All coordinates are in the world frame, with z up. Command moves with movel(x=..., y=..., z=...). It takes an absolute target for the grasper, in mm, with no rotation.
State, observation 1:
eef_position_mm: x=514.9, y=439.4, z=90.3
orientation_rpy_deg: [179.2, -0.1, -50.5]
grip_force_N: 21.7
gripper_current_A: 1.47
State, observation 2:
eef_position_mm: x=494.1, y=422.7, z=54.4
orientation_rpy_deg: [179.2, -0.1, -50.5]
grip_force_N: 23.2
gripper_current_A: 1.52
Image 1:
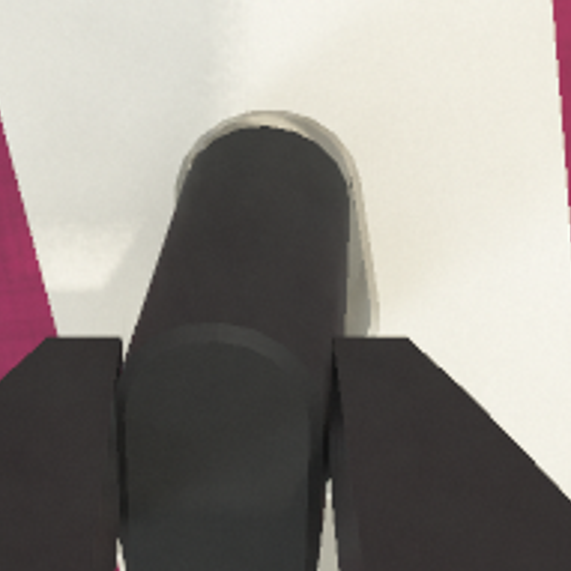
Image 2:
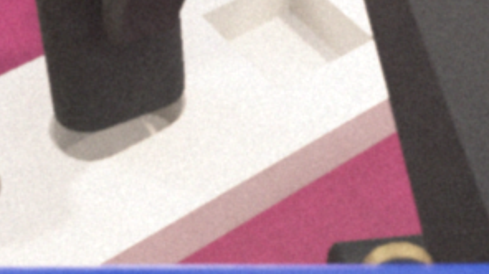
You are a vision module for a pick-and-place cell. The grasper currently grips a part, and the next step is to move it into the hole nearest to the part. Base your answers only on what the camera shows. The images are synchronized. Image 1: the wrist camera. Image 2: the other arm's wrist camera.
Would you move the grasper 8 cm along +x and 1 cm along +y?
movel(x=574.1, y=432.7, z=54.4)
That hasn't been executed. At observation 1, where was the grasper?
x=514.9, y=439.4, z=90.3
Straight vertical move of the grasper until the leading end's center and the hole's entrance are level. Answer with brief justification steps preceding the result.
Now at x=494.1, y=422.7, z=54.4
Move by x=0.0, y=0.0, z=-3.4
x: 494.1 + 0.0 = 494.1
y: 422.7 + 0.0 = 422.7
z: 54.4 - 3.4 = 51.0
=> movel(x=494.1, y=422.7, z=51.0)
